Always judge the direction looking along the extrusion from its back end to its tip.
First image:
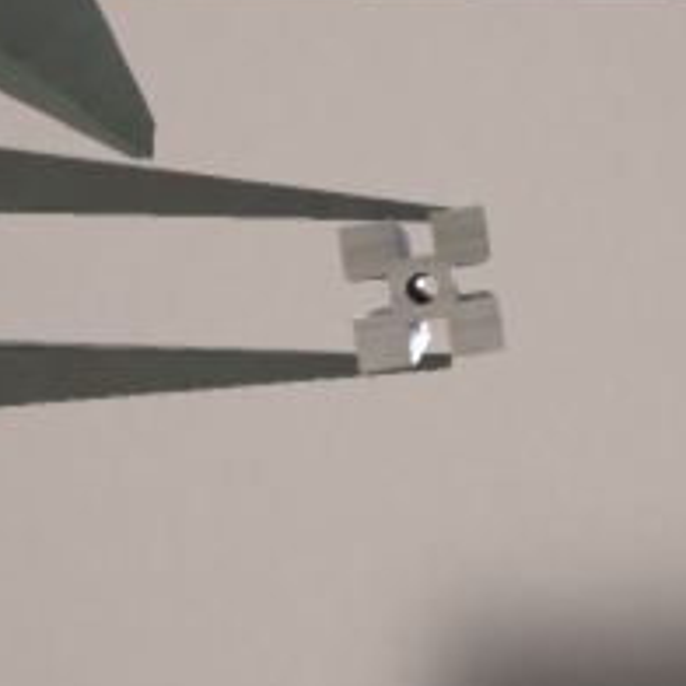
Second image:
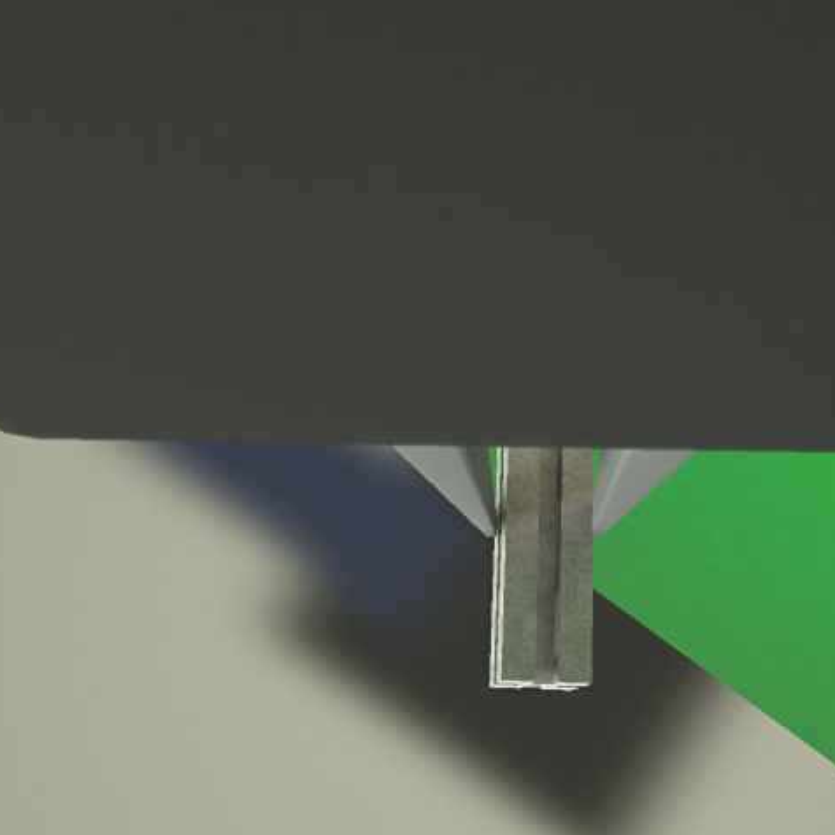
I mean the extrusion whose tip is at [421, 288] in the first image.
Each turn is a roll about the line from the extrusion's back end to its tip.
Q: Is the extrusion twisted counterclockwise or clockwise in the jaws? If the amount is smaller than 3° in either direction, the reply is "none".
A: clockwise

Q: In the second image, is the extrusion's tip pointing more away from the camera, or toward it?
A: away
